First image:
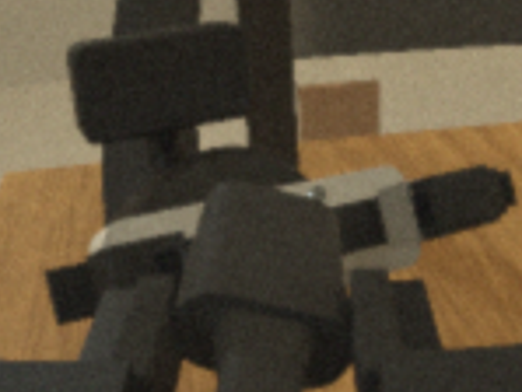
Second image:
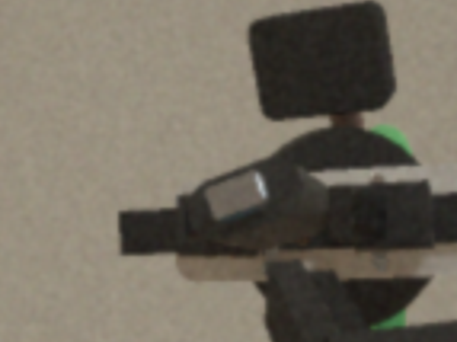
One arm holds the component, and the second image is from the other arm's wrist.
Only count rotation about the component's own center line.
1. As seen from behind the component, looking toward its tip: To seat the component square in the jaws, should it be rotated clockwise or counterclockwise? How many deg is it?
17° counterclockwise
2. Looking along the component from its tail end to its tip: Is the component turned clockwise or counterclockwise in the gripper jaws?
Clockwise
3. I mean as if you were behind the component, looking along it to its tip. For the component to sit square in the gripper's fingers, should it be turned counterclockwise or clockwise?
Counterclockwise
